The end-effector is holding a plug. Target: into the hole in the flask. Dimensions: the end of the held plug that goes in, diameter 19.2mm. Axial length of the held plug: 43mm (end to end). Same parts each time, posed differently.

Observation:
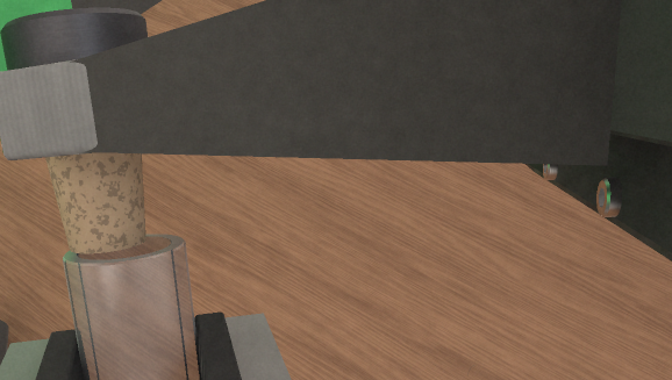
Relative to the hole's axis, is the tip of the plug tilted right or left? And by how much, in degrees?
0.0°
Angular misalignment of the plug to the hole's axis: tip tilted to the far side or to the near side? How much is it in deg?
0.0°
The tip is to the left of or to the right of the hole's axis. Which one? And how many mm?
left, 3 mm
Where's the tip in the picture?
[108, 244]
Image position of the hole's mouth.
[124, 247]
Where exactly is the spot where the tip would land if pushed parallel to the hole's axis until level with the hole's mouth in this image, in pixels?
[108, 247]

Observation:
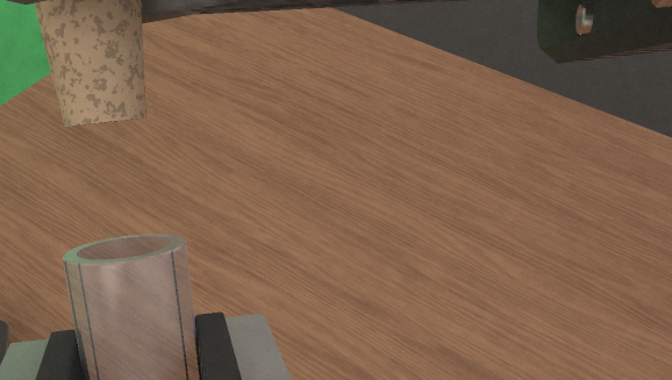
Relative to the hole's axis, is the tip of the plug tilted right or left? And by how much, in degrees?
0.0°
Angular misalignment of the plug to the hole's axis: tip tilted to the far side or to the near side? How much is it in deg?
0.0°
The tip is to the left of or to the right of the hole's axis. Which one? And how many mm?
0 mm
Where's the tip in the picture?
[105, 122]
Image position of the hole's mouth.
[124, 247]
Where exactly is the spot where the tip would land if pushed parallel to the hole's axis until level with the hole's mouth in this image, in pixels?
[124, 247]

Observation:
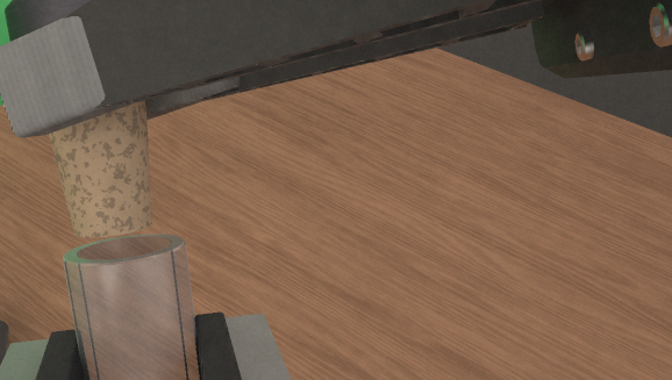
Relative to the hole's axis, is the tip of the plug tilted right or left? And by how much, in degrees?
0.0°
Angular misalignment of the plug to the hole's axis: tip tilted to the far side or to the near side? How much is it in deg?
0.0°
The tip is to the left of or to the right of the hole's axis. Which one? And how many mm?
left, 2 mm
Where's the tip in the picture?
[113, 228]
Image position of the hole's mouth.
[124, 247]
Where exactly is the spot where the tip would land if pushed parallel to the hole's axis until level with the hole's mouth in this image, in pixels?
[116, 247]
